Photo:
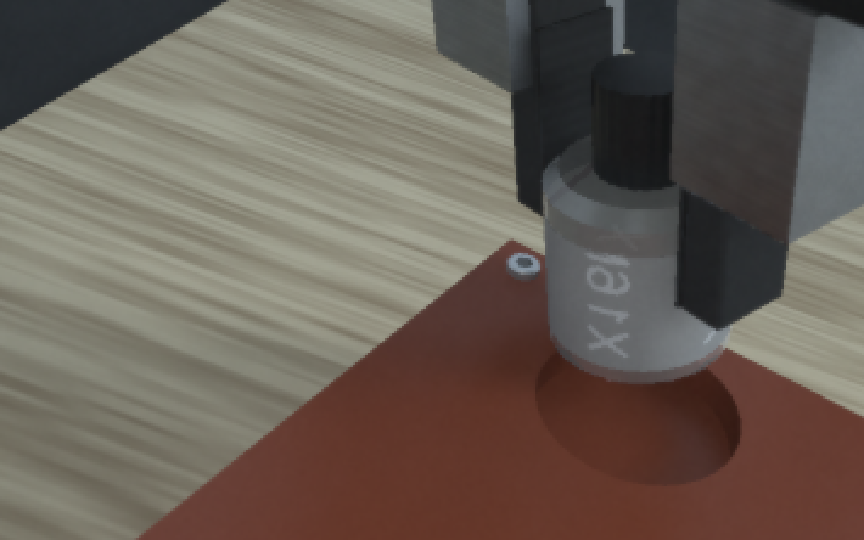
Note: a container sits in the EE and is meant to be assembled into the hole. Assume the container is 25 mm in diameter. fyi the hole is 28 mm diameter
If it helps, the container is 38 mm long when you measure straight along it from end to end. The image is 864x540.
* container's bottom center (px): [639, 336]
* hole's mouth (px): [639, 405]
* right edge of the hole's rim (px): [740, 437]
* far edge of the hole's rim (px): [658, 342]
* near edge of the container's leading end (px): [623, 383]
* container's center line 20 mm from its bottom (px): [642, 211]
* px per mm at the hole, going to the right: 7.6
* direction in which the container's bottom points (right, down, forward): [0.00, 0.78, 0.63]
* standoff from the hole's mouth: 2 mm
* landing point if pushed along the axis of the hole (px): [635, 349]

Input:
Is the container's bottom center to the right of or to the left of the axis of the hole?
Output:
left

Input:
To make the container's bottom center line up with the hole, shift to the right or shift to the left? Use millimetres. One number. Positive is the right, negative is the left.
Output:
3

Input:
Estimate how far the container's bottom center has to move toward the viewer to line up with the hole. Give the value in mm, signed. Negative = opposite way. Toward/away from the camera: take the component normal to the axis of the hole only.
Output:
11

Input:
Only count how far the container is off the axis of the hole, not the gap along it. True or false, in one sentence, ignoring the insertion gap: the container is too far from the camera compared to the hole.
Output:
True, it is too far from the camera.
